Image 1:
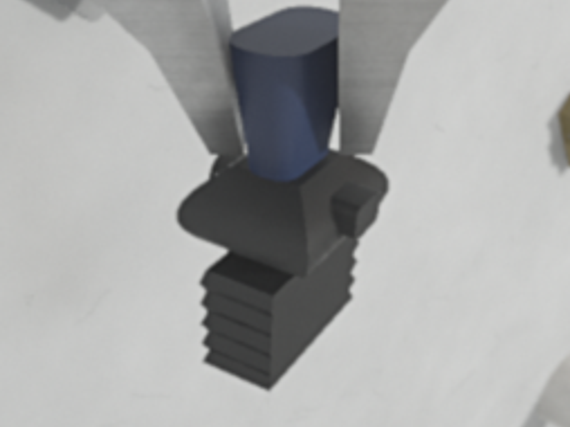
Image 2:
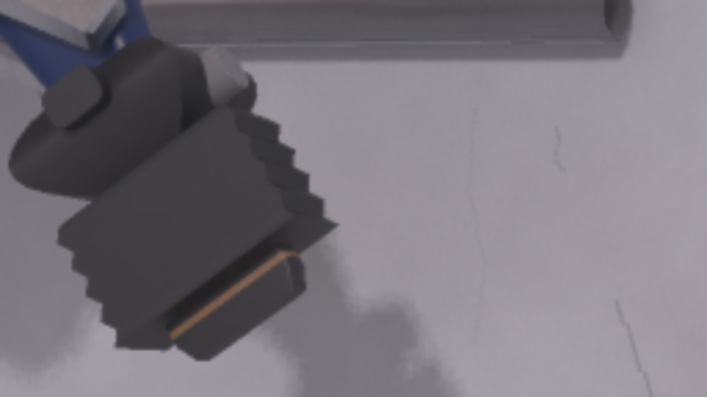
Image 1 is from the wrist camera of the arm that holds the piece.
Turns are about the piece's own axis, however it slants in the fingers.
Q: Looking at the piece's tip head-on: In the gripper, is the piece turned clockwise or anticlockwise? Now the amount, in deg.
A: 28 deg anticlockwise

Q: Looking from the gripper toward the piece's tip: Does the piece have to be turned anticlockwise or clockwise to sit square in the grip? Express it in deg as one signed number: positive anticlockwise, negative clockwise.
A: 28

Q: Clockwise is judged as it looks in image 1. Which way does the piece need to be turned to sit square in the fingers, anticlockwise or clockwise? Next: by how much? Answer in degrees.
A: 28 deg anticlockwise
